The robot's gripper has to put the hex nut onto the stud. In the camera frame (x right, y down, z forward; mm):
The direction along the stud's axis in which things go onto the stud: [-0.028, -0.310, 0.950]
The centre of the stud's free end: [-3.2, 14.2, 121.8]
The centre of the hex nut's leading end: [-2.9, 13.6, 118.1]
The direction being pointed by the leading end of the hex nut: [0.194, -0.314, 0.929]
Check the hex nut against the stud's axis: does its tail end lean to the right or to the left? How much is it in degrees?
Left, 13°

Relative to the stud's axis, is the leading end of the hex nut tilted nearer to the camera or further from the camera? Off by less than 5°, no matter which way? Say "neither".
neither

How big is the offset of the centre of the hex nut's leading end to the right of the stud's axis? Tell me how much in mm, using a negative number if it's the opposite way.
0.2

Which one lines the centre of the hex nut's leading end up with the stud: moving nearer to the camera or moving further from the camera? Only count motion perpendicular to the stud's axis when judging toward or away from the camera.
Further
